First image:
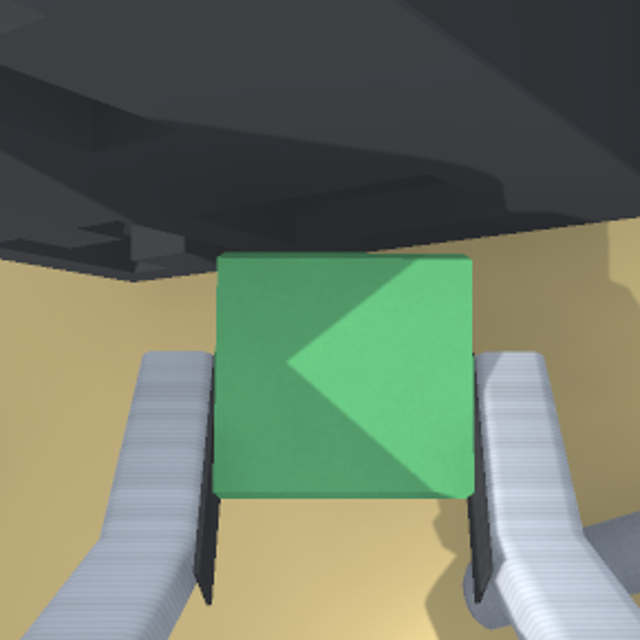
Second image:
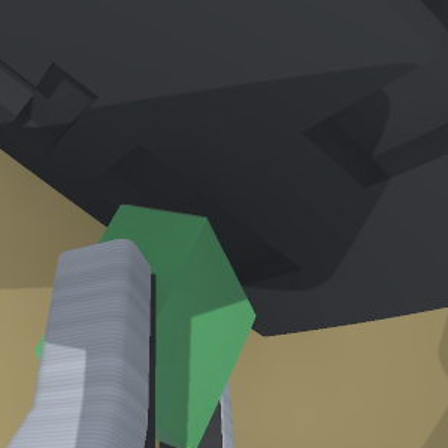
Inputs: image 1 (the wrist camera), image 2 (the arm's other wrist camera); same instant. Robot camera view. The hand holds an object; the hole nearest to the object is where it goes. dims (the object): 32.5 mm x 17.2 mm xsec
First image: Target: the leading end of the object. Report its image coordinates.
(345, 263)
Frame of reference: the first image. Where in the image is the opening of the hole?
(351, 215)
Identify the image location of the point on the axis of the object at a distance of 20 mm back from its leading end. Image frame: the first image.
(344, 410)
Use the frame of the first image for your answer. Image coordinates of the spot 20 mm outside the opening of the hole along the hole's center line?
(351, 354)
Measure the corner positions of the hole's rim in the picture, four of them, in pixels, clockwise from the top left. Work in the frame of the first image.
(188, 216), (428, 173), (516, 213), (295, 245)
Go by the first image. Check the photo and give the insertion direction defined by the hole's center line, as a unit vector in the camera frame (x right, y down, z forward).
[0.00, -0.99, 0.11]
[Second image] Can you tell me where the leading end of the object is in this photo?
(195, 261)
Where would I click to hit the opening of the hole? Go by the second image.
(191, 226)
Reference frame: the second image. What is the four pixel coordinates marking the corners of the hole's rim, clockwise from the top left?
(87, 184), (139, 143), (303, 270), (230, 288)
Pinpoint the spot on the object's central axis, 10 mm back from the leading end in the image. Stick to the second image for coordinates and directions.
(172, 306)
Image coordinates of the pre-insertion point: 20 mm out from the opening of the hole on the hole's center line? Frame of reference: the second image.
(147, 312)
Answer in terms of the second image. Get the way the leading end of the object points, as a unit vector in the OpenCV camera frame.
[0.43, -0.74, 0.51]
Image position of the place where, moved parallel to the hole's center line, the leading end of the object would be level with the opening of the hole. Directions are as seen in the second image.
(211, 227)
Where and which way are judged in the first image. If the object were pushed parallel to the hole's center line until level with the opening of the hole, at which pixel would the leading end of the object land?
(345, 206)
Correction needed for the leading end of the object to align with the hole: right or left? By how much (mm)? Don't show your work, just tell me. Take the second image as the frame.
3.6 mm left
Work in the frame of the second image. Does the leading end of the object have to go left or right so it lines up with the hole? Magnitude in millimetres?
3.6 mm left
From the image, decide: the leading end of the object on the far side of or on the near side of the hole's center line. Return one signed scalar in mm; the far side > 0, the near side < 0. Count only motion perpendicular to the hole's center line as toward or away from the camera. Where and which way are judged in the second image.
-3.4
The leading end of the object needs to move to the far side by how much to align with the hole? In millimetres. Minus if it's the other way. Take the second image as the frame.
3.4
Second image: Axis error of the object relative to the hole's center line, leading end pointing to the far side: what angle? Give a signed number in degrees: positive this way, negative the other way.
0
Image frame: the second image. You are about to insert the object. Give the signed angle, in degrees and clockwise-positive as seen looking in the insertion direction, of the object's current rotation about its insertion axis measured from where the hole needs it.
+35°
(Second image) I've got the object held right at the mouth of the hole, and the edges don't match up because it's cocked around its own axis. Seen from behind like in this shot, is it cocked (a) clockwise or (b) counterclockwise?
a
